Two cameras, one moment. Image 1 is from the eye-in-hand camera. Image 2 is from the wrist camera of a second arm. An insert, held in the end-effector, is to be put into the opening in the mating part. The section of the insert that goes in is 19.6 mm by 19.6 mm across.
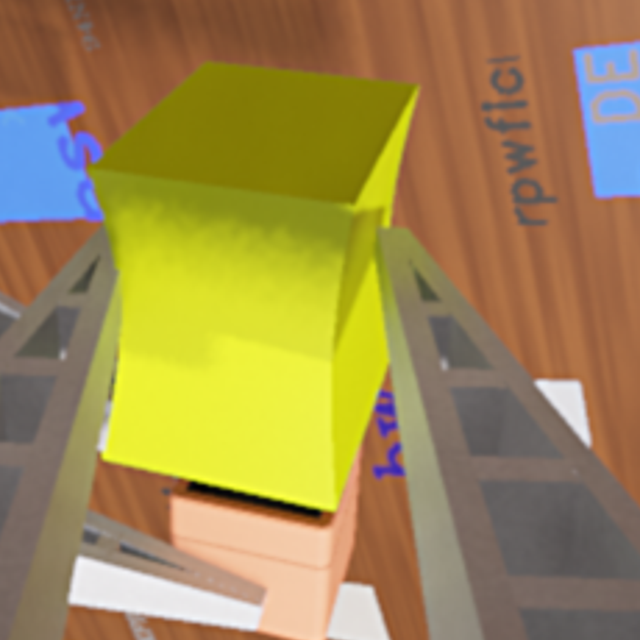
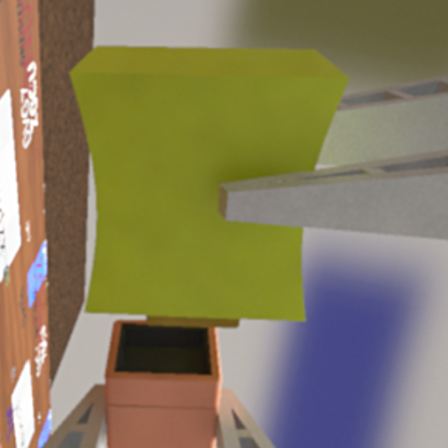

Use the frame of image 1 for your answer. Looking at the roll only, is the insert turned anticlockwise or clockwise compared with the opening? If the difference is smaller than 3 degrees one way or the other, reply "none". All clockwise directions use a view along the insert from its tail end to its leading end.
none
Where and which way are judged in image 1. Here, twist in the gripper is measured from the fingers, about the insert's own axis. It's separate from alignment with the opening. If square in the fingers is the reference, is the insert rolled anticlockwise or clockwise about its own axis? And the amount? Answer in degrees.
clockwise, 16.4 degrees
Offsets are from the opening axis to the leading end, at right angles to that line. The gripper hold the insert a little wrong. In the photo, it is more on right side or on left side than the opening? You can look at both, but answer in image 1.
Left side
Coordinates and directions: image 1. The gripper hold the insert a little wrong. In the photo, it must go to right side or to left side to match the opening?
Right side
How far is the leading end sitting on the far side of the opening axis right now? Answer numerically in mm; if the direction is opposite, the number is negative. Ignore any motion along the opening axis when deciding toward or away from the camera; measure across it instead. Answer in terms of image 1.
-5.9
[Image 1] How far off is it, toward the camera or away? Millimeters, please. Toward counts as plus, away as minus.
+5.9 mm
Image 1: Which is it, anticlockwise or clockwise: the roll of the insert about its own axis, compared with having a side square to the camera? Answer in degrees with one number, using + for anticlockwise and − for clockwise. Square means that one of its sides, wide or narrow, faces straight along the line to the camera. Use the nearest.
-15.8
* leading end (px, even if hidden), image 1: (261, 427)
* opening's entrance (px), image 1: (269, 461)
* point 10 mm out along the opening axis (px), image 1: (270, 411)
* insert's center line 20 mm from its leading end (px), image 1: (263, 314)
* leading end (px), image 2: (192, 305)
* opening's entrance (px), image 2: (163, 347)
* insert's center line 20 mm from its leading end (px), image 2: (197, 219)
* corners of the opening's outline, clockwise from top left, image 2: (124, 324), (204, 327), (208, 373), (118, 370)
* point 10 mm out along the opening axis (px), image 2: (165, 310)
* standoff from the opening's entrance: 11.3 mm
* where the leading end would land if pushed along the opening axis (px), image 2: (189, 348)
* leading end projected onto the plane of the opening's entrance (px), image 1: (259, 485)
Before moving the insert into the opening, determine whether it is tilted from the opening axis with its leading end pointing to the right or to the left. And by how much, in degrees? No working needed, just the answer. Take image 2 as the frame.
right, 0.3 degrees
